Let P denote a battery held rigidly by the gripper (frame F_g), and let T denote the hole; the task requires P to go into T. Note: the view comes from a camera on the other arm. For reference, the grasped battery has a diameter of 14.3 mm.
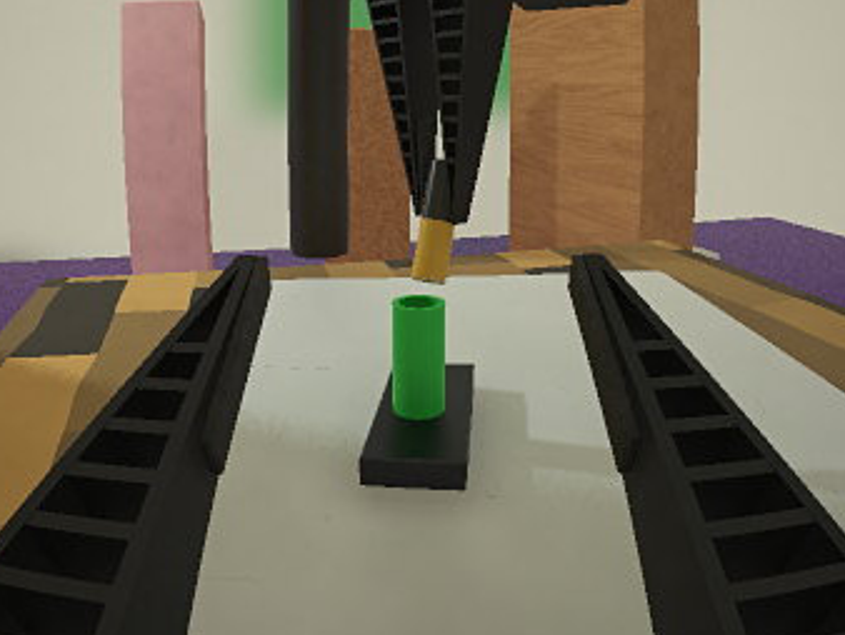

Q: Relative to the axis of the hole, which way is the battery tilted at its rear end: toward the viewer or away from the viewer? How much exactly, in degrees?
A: away, 19°
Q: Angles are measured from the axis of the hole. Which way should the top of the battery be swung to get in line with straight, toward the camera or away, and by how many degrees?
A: Toward the camera, 19°
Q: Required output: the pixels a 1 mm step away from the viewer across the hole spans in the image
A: 0.7
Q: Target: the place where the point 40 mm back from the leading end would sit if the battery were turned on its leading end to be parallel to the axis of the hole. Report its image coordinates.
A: (428, 184)
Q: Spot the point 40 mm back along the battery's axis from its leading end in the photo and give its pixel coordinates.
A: (443, 186)
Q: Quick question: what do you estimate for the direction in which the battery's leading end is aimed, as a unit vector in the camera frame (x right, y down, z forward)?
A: [-0.17, 0.97, -0.16]
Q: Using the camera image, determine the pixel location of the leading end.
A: (428, 281)
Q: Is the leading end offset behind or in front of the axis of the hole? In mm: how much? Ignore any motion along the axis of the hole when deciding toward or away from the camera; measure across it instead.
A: Hard to tell from this view: somewhere between 8 mm in front and 7 mm behind. I'd look again from closer, or from another side.
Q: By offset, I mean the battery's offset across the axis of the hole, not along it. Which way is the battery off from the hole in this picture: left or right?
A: right
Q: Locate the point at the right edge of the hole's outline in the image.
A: (439, 302)
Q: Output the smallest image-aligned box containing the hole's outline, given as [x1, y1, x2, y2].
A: [398, 296, 439, 308]
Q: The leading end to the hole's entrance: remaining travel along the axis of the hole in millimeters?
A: 10 mm
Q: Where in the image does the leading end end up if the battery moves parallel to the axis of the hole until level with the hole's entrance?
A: (428, 305)
